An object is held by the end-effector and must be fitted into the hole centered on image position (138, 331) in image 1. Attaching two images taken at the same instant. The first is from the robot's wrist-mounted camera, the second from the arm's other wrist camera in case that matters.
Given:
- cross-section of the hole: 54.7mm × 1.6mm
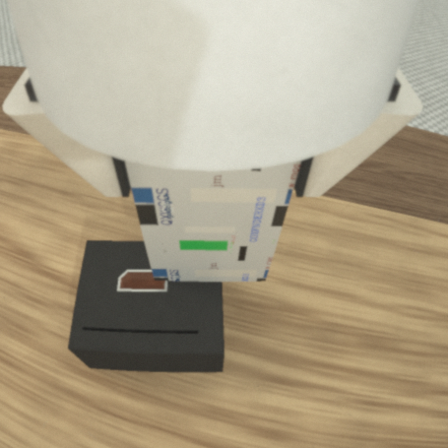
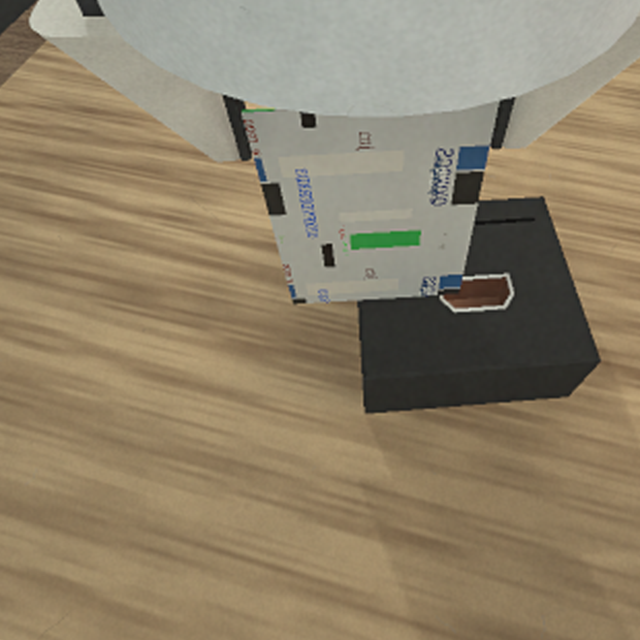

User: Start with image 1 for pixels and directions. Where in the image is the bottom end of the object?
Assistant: (209, 280)

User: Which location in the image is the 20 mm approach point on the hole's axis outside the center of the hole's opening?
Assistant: (130, 314)

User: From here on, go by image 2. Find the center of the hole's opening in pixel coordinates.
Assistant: (461, 224)

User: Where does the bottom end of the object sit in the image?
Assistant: (376, 298)

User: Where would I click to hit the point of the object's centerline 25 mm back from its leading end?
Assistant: (375, 257)

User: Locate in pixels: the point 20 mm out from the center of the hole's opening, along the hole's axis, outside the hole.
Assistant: (469, 191)

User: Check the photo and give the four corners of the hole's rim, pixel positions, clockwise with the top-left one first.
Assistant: (387, 227), (533, 217), (534, 221), (388, 230)

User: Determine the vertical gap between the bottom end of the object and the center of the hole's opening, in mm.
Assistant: 0.6 mm

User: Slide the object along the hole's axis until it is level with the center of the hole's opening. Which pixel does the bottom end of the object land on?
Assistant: (376, 298)

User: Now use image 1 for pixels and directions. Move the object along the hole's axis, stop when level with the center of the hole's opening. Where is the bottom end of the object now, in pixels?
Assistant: (209, 281)

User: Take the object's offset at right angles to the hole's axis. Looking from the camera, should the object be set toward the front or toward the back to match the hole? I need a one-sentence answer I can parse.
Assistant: It should be set toward the front.

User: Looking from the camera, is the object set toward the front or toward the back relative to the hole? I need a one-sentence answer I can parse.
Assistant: It is set toward the back.

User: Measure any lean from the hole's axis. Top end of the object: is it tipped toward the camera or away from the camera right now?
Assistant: toward

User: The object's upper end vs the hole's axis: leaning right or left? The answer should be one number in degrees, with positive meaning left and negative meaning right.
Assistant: 0

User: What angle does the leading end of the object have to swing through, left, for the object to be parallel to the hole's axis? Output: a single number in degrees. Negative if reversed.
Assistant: 0

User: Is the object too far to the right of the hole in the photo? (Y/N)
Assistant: Y

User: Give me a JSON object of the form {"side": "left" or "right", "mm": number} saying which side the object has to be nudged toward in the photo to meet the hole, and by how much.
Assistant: {"side": "left", "mm": 38.0}
